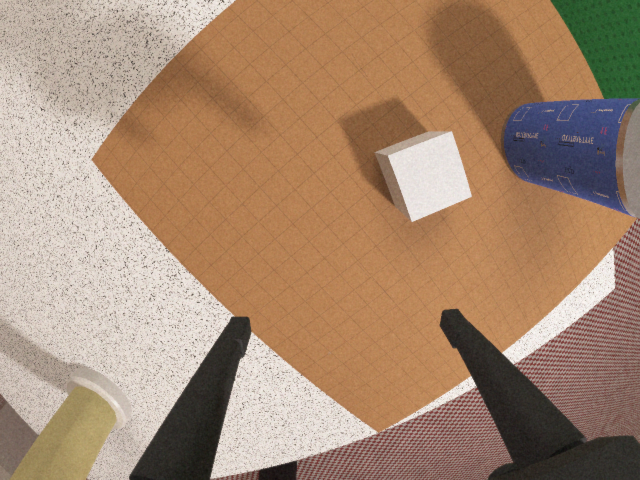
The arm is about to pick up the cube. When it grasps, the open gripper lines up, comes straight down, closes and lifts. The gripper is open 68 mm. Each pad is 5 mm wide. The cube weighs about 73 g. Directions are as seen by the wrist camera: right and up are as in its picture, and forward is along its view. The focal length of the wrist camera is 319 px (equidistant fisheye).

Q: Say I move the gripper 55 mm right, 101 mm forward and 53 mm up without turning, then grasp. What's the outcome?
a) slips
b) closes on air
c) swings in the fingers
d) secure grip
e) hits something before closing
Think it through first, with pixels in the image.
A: Open fingertips: (366, 204) and (460, 204)
Their height above the table: 21 mm
Way in: clear.
The fingers overlap it by 22 mm from their tips.
They meet a corner or a slope.
That's too steep for friction to hold.
Answer: a
